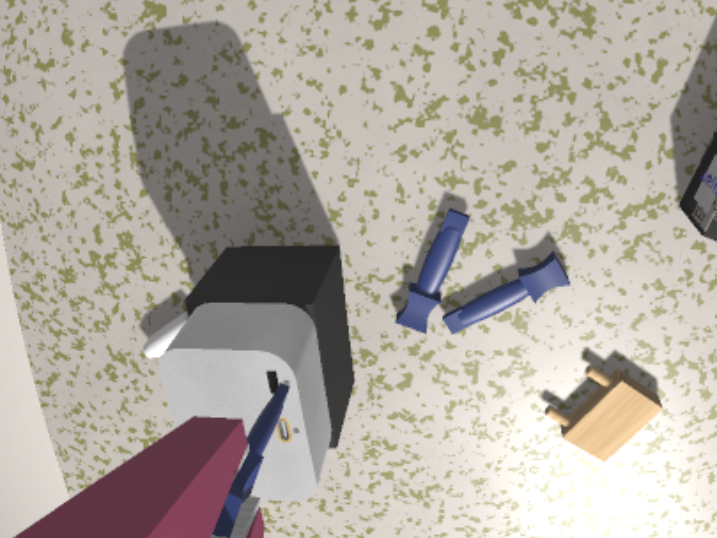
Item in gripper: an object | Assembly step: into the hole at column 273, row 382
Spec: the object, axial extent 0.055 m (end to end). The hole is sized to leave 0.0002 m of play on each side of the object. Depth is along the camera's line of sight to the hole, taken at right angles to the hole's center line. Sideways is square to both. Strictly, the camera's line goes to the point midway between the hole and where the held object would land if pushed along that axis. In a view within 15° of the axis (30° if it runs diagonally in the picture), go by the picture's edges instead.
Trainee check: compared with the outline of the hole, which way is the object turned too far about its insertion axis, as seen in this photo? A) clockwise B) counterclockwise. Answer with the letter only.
A
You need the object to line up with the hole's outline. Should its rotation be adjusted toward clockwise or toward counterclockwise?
It should be adjusted toward counterclockwise.
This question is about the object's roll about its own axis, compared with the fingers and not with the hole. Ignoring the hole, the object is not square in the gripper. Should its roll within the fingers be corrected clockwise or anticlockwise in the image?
Anticlockwise
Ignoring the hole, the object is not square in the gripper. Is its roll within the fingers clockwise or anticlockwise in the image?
Clockwise
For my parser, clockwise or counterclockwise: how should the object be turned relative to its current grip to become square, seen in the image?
counterclockwise
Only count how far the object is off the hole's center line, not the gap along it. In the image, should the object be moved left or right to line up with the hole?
Left
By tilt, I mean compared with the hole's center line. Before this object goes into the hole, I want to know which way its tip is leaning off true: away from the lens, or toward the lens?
Away from the lens
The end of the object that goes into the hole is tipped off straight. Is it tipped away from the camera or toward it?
away
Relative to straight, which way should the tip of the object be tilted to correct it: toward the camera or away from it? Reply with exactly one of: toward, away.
toward
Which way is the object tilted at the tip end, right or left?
Right
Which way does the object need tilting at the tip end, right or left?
Left
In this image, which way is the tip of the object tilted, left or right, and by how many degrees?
Right, 4 degrees
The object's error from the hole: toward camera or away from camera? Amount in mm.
Toward camera, 10.7 mm.
